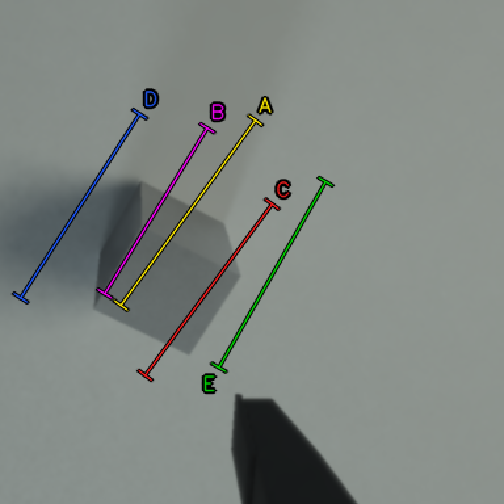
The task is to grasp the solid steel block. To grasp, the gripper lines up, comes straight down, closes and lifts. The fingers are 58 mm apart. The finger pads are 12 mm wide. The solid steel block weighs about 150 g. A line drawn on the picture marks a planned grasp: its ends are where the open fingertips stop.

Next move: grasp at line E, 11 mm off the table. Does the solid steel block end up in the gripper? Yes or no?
No
